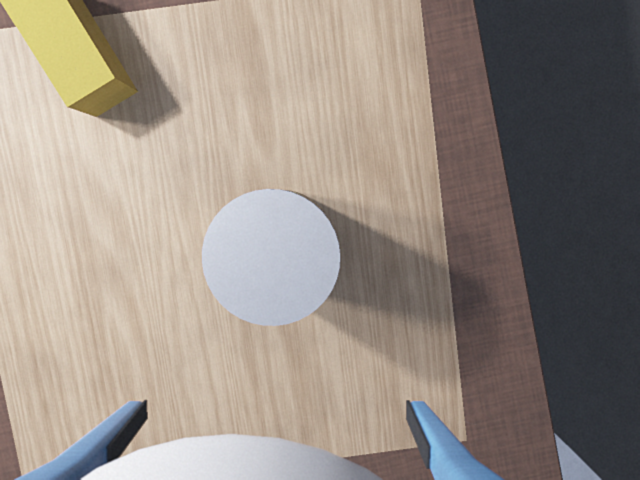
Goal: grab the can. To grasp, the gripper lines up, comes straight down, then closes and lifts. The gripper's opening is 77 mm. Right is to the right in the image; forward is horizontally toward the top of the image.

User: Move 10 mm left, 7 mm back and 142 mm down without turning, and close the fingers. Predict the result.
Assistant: It slips out as the fingers close.

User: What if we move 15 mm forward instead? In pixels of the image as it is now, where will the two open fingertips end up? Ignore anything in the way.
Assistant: [145, 358] and [406, 359]

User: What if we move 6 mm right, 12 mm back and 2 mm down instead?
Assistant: [171, 445] and [424, 445]

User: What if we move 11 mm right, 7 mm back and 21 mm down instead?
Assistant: [203, 401] and [426, 401]

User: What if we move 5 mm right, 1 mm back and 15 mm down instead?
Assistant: [180, 390] and [412, 390]
